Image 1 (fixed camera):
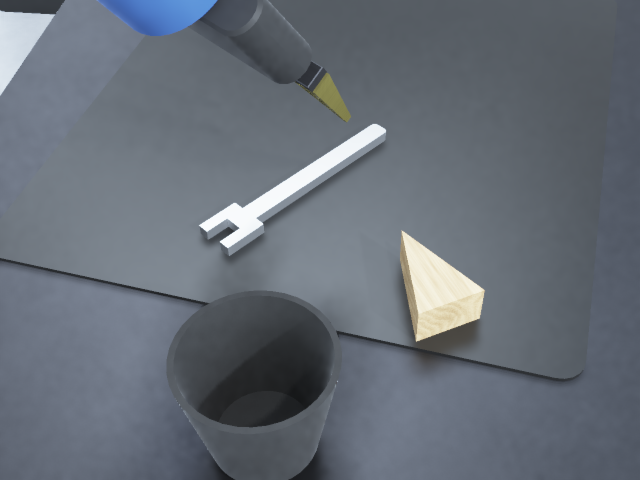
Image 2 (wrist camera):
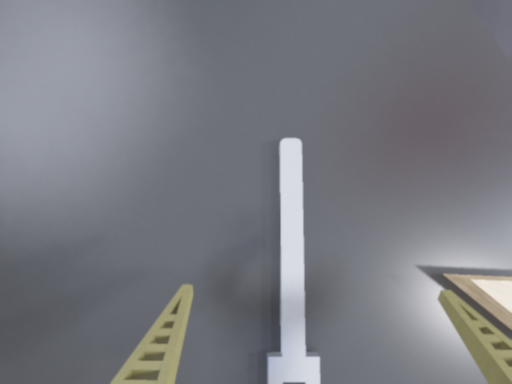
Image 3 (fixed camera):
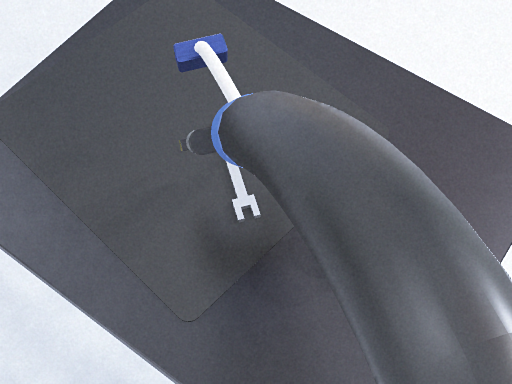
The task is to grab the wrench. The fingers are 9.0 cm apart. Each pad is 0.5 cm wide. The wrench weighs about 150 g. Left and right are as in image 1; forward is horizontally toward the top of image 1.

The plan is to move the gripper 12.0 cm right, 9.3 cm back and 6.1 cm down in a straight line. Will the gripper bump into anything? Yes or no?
No
